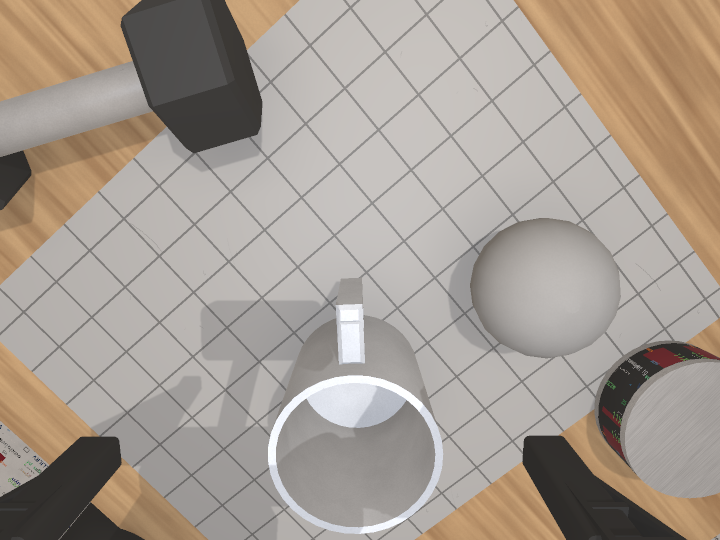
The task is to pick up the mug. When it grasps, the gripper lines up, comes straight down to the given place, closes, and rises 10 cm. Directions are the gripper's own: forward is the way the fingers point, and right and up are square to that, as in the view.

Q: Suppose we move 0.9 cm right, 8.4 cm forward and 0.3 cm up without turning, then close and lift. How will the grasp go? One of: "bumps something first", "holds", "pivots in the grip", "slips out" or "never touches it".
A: never touches it
